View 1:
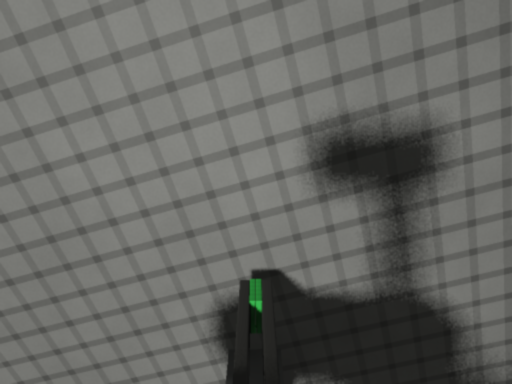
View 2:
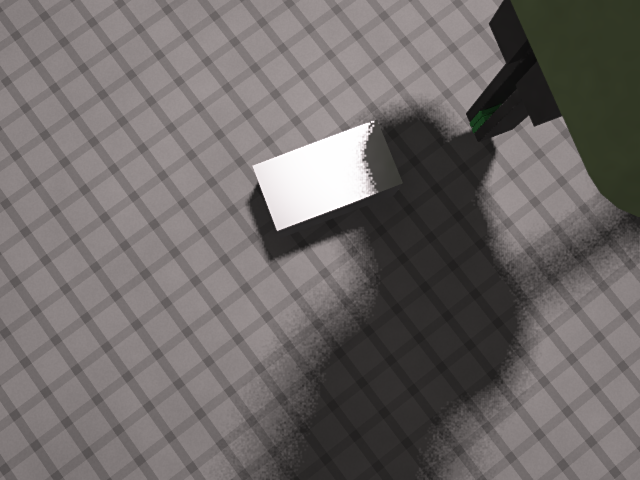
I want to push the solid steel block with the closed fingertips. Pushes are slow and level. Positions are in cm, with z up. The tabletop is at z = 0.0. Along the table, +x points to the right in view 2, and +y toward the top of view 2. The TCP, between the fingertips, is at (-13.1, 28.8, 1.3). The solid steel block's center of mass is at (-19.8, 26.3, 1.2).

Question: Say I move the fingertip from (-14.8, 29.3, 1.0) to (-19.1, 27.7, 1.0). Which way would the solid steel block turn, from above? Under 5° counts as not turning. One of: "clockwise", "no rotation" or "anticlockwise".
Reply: anticlockwise
